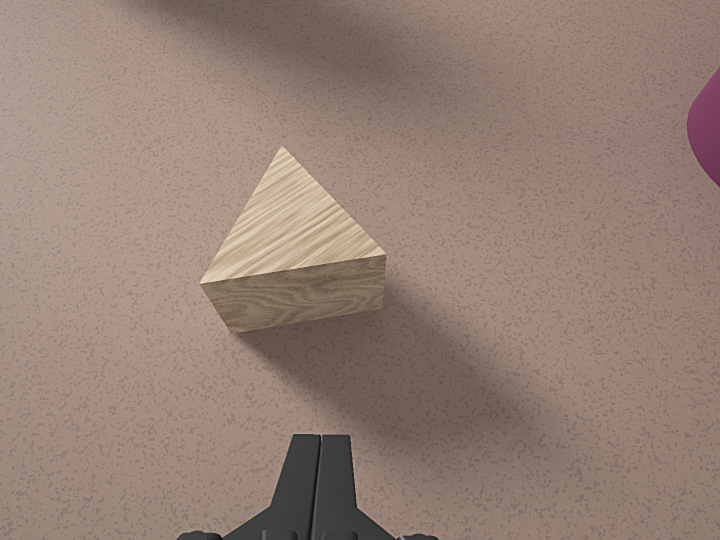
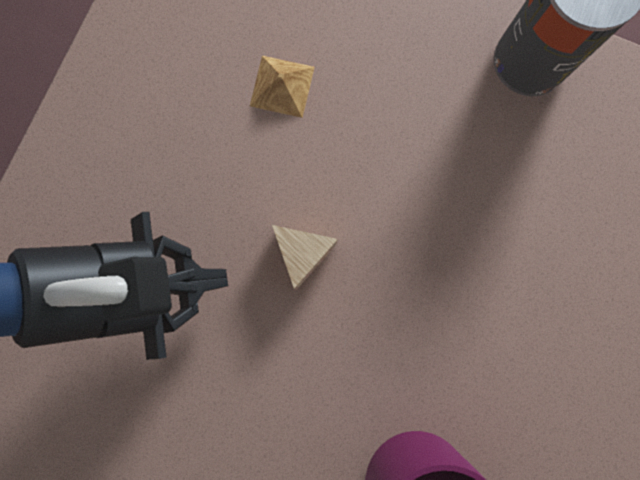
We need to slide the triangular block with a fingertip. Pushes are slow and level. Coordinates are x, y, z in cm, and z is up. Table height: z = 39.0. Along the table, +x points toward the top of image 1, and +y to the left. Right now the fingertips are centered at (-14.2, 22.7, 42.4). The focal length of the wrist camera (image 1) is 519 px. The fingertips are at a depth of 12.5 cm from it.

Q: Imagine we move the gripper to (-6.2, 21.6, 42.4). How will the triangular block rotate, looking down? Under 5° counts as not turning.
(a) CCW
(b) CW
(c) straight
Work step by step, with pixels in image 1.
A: The push goes from (322, 459) to (367, 188).
In image 1, it goes mostly up.
The center of mass is at (297, 256). Projected to the push's height, it's at (291, 232).
The push's line passes right of the center of mass.
Pushing up, right of the center of mass, turns it counterclockwise.
Answer: a

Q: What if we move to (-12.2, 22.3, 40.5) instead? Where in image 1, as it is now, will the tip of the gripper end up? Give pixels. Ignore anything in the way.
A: (343, 393)

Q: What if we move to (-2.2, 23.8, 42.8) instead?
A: (301, 84)

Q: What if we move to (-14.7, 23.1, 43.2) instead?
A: (303, 477)

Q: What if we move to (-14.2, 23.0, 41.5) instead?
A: (312, 464)

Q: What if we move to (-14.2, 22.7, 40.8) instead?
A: (326, 467)

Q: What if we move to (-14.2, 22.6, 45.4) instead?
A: (317, 438)
